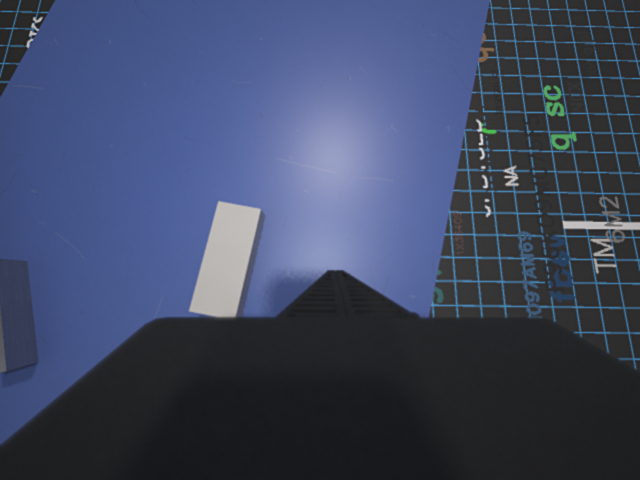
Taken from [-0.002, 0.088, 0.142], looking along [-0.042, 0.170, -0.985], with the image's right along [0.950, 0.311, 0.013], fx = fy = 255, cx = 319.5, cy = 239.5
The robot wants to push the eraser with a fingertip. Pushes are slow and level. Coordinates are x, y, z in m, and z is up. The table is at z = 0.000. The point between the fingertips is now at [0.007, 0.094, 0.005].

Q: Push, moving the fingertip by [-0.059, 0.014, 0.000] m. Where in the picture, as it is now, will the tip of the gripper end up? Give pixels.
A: [241, 220]

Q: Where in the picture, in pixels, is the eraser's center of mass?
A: [230, 259]

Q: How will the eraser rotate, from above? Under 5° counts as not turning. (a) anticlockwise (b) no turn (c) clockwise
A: a
